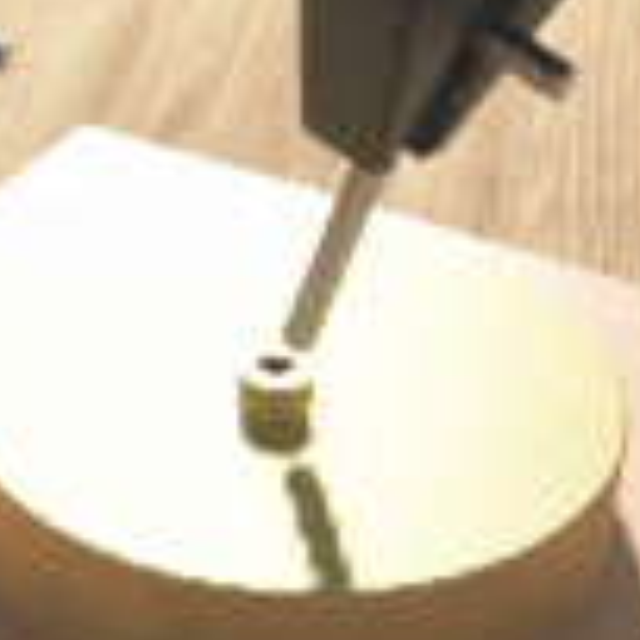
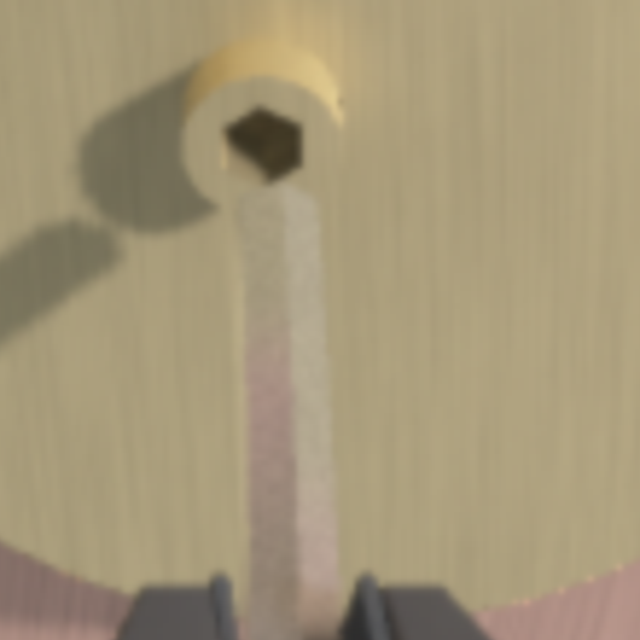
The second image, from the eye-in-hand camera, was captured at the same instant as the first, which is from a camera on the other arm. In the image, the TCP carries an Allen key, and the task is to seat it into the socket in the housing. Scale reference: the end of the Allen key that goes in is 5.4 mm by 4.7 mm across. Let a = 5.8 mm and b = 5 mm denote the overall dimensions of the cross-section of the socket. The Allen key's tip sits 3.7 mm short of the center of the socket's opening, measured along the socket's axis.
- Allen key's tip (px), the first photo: (296, 342)
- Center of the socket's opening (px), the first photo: (276, 364)
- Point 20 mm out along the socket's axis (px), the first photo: (287, 226)
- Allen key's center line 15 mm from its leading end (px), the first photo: (334, 250)
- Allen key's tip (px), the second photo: (274, 209)
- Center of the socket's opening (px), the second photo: (262, 147)
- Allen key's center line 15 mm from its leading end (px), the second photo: (283, 401)
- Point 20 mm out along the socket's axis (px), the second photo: (265, 327)
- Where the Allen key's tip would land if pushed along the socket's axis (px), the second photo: (274, 178)
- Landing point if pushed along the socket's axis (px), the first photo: (293, 367)
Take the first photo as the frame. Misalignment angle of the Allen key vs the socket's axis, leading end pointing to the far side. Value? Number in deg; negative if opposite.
5.5
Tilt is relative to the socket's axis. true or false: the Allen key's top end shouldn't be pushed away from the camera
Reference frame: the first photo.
false
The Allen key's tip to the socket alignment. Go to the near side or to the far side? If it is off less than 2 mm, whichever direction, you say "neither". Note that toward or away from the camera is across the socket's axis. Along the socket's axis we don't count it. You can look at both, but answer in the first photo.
neither
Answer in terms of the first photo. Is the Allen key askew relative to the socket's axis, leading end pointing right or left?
Left
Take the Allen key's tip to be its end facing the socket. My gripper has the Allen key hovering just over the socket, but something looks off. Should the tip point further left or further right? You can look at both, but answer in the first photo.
Further right.
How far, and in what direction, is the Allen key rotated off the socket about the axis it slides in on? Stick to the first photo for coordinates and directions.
11.4 degrees clockwise
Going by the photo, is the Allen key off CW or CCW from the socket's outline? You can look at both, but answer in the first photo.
It's off 11.4° CW.
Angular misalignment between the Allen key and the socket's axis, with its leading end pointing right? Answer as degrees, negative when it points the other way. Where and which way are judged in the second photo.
-1.0
